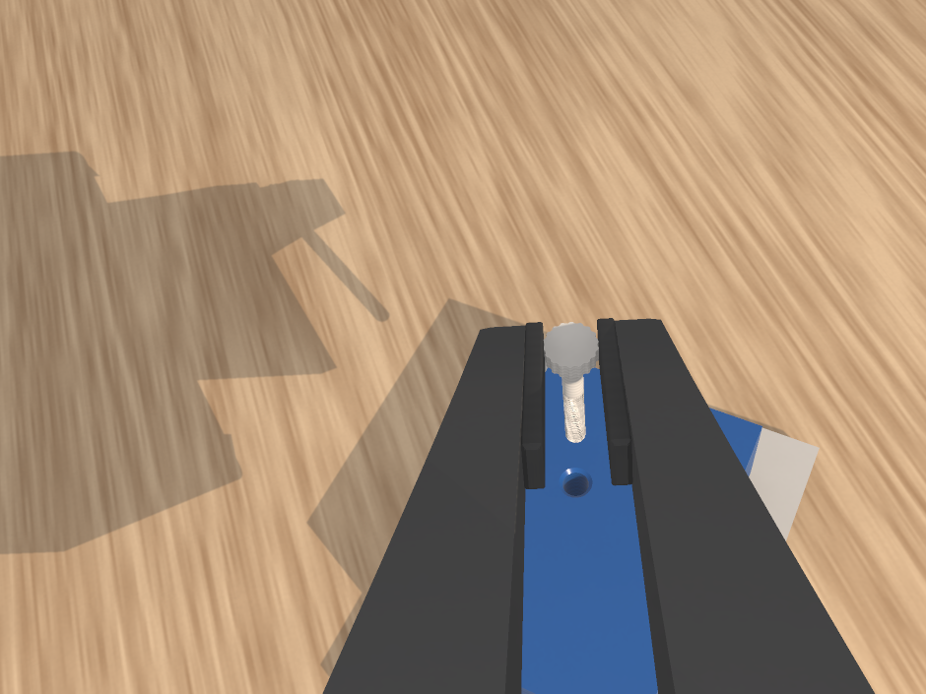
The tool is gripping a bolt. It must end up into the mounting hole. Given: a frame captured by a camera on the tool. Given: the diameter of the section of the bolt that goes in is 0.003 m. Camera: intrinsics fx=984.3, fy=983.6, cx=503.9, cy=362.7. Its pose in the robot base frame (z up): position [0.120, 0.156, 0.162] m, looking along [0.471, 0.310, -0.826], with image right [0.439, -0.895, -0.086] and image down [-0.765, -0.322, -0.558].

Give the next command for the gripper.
It's lined up and straight, so guide it straight in.
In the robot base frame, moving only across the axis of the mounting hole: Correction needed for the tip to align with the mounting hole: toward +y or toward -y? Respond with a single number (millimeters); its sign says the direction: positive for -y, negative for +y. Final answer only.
0
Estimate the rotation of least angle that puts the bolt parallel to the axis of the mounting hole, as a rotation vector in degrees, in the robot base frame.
[0, 0, 0]
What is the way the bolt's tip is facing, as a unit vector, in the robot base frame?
[0.00, 0.00, -1.00]
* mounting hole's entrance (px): (575, 482)
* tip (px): (575, 434)
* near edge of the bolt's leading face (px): (576, 443)
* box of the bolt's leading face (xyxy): [565, 425, 585, 443]
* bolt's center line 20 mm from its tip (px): (571, 358)
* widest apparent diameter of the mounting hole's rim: 26 px
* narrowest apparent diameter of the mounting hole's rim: 23 px
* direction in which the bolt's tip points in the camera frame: [0.09, 0.56, 0.83]
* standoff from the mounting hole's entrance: 15 mm
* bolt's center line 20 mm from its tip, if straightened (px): (571, 358)
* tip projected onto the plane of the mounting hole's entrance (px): (578, 480)
